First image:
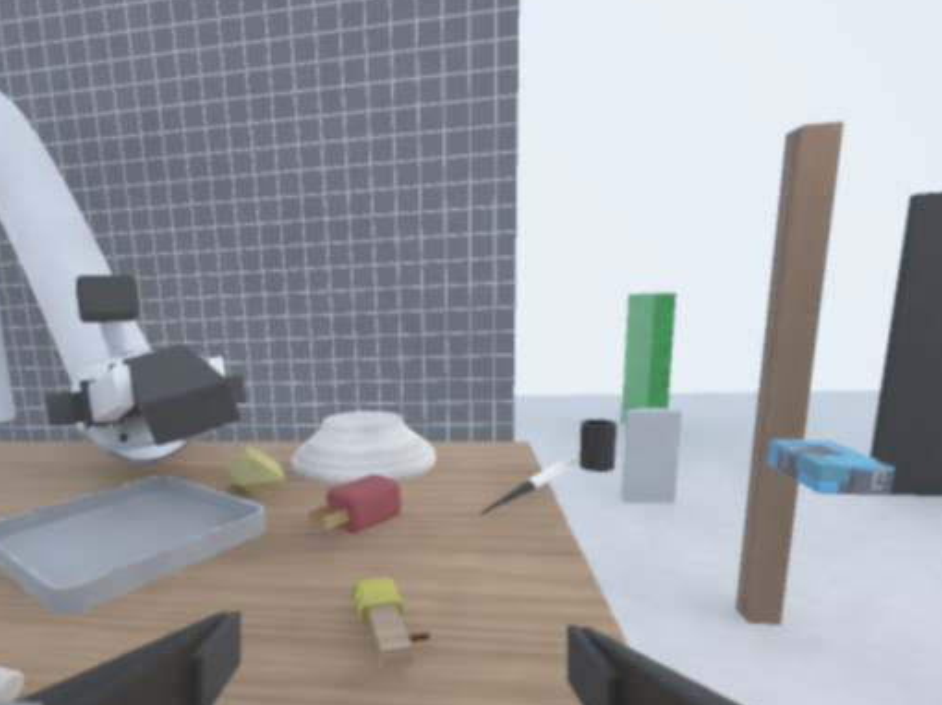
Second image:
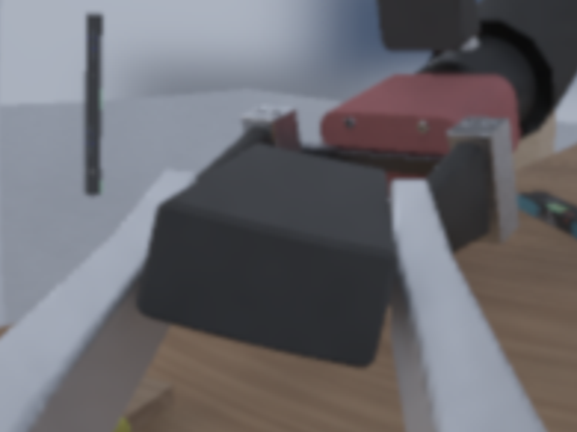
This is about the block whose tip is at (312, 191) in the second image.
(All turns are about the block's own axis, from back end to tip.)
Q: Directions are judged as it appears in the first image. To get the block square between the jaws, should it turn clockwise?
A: Yes

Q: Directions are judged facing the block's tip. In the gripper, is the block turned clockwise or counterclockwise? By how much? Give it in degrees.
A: 11 degrees counterclockwise

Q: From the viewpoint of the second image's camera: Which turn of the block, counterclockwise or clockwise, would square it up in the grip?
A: Counterclockwise

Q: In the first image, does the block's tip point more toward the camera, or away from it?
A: Toward

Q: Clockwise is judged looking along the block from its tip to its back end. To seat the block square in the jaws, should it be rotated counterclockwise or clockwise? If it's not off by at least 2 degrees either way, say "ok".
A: Clockwise
